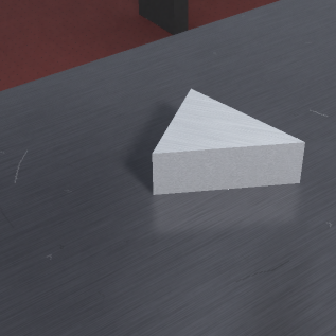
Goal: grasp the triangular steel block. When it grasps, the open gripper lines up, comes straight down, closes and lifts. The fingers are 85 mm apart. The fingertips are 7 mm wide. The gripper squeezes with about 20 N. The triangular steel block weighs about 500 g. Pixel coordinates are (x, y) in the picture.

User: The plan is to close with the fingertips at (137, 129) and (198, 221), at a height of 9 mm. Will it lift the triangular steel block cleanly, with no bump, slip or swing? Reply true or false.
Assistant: false
